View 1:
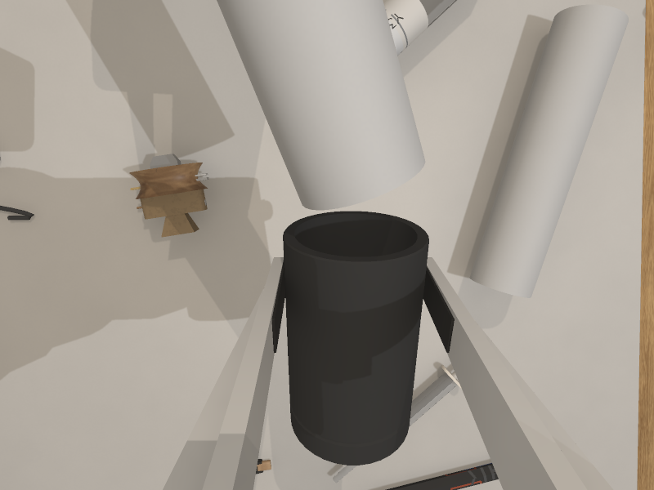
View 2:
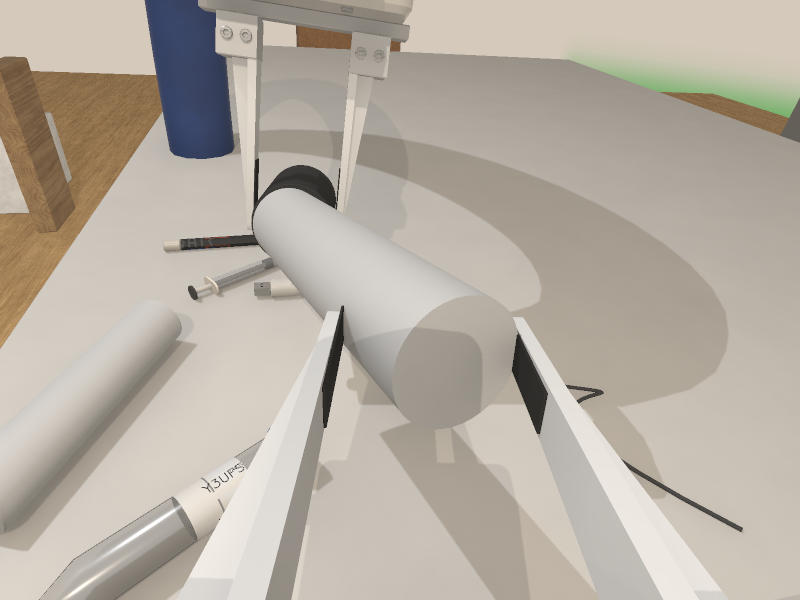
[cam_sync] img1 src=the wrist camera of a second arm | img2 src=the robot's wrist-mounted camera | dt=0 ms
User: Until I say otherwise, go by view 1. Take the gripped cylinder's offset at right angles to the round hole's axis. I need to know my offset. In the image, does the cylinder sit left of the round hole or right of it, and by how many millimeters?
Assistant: Right of it, 1 mm
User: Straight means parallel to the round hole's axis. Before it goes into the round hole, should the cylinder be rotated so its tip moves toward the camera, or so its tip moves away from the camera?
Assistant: It should be rotated so its tip moves toward the camera.
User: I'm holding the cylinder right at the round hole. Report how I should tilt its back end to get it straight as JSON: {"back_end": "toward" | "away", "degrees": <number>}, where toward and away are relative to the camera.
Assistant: {"back_end": "away", "degrees": 5.0}
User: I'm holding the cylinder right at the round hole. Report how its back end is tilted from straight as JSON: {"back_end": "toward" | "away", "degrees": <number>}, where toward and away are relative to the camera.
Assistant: {"back_end": "toward", "degrees": 5.0}
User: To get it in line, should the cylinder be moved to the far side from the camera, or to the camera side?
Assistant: To the far side from the camera, 4 mm.
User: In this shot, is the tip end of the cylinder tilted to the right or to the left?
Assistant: It's tilted to the right.
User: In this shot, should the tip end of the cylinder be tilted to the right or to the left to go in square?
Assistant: It should be tilted to the left.
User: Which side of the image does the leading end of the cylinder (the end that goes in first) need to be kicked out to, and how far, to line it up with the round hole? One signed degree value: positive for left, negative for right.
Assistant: 20.0°
